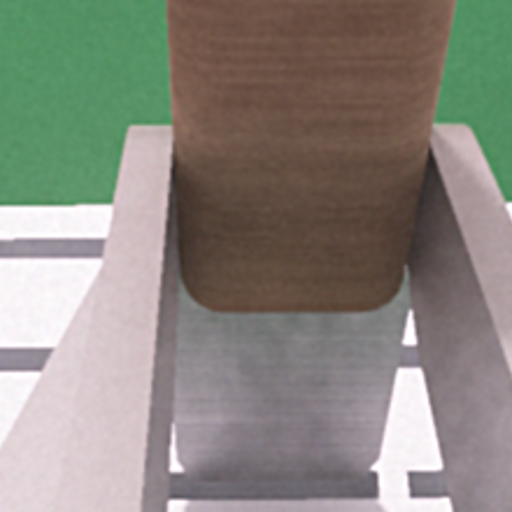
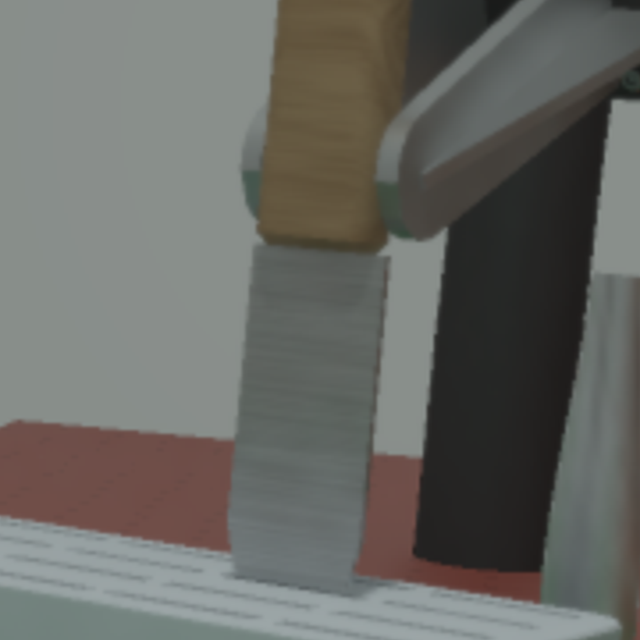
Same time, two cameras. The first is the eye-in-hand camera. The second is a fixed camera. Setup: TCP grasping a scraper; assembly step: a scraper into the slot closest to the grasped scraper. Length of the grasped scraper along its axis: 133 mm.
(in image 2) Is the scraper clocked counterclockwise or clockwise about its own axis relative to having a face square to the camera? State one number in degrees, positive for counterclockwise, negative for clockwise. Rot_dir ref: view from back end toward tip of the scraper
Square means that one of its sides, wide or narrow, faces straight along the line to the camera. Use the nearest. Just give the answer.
-30
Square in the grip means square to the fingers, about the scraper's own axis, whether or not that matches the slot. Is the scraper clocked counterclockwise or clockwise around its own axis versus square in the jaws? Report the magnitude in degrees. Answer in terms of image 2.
0°
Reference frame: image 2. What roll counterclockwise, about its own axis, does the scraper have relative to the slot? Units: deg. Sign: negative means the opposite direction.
0
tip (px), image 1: (276, 478)
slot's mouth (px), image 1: (273, 485)
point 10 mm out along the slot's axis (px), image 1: (275, 454)
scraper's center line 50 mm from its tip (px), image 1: (288, 289)
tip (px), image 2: (290, 578)
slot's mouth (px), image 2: (292, 586)
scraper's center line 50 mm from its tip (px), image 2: (318, 285)
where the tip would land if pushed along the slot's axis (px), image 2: (289, 586)
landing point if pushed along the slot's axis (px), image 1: (276, 482)
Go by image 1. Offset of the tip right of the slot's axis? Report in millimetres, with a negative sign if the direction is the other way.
0.3
